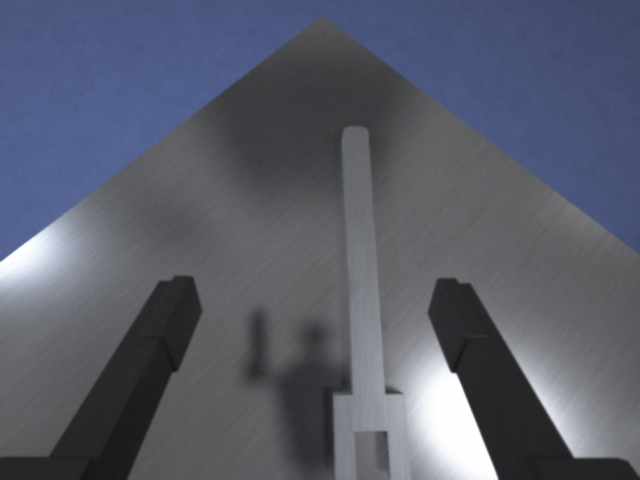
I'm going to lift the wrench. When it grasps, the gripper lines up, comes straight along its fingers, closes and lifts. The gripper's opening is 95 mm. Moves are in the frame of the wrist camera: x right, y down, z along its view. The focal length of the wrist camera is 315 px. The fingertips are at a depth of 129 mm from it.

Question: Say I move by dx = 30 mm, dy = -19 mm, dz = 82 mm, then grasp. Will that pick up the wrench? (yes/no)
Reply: yes

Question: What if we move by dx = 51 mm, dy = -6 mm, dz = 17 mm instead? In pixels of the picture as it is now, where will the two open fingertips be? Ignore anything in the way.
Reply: (323, 274) and (527, 275)

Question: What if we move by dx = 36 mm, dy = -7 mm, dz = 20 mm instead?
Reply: (292, 271) and (493, 273)
